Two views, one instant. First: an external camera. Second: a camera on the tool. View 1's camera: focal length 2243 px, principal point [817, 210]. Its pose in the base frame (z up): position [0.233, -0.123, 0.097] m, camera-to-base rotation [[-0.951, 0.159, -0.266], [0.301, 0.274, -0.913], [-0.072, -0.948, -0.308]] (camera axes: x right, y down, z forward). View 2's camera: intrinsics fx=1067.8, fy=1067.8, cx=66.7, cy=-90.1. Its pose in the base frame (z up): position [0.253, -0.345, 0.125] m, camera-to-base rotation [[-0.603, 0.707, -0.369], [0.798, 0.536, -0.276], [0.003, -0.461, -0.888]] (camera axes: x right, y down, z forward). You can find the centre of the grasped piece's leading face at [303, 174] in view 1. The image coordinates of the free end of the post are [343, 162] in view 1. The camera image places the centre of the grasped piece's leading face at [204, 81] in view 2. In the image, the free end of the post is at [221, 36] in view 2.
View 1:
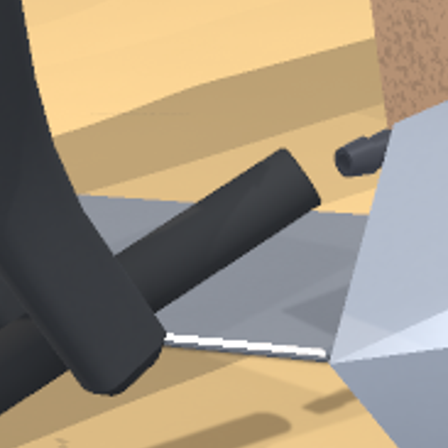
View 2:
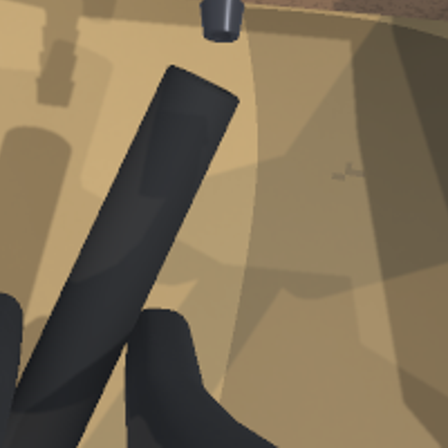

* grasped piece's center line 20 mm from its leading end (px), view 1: [136, 283]
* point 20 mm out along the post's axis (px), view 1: [182, 216]
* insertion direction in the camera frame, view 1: [0.65, -0.28, 0.71]
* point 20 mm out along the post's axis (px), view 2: [214, 261]
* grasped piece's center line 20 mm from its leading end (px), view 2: [109, 282]
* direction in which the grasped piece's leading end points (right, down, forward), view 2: [0.43, -0.90, 0.03]
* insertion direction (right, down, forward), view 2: [0.09, -0.88, 0.46]
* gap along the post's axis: 4.3 mm
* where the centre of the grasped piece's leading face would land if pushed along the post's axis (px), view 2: [206, 36]
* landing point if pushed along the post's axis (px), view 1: [336, 163]

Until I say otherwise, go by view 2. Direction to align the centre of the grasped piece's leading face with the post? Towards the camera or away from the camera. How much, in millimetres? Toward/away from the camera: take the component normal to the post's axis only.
0.1 mm towards

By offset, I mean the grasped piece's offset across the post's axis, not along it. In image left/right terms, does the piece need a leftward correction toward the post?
No

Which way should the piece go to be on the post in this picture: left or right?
right

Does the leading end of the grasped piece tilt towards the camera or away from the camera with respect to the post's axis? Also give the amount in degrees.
22.5° towards

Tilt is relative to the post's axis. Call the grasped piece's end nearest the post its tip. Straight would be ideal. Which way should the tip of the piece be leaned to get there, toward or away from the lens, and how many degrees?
Away from the lens, 22.5°

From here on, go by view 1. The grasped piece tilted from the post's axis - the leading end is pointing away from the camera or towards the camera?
towards

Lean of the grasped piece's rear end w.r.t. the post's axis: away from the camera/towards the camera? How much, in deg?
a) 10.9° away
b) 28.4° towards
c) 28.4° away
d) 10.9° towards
c
